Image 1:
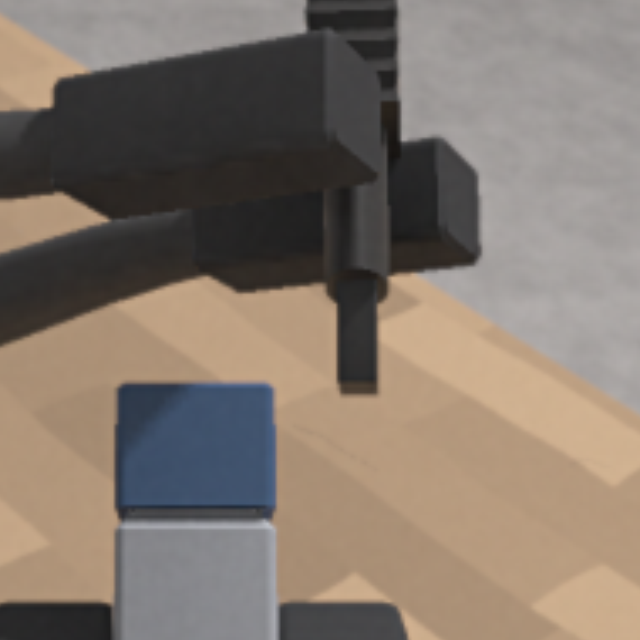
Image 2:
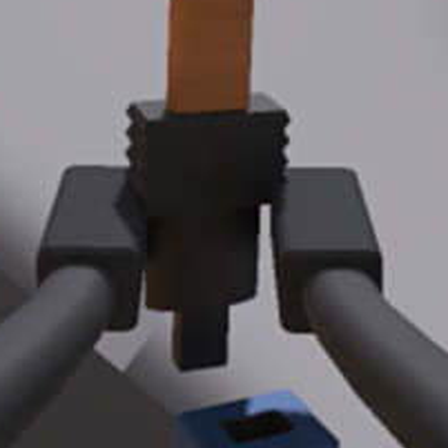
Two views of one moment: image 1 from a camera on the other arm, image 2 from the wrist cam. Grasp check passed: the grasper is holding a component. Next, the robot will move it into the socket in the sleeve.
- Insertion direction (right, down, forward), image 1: [0.00, 0.97, -0.22]
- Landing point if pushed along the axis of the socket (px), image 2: (199, 370)
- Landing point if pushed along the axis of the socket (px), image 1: (358, 400)
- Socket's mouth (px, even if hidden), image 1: (195, 398)
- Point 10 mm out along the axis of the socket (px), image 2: (261, 330)
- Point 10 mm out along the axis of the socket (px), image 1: (195, 256)
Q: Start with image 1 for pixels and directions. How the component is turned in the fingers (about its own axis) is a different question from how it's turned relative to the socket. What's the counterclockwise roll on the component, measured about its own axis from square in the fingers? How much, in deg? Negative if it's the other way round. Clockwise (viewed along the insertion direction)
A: +20
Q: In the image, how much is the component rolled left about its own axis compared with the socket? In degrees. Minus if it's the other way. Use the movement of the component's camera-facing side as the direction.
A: +6
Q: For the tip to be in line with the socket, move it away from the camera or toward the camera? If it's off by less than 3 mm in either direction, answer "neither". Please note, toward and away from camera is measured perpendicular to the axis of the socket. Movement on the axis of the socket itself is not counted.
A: neither
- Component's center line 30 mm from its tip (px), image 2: (208, 85)
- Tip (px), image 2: (199, 363)
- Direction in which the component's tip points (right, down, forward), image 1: [-0.01, 0.98, -0.22]
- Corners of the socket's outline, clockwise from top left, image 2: (220, 423), (276, 409), (294, 429), (237, 443)
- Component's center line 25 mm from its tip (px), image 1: (354, 47)
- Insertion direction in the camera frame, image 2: [-0.03, 0.98, 0.19]
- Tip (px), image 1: (358, 389)
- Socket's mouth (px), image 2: (257, 426)
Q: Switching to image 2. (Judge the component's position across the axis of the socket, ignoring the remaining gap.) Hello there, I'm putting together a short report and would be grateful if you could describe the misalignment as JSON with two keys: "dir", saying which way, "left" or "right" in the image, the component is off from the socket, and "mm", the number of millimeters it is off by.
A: {"dir": "left", "mm": 6.0}
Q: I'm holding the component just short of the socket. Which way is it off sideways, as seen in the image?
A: Left.
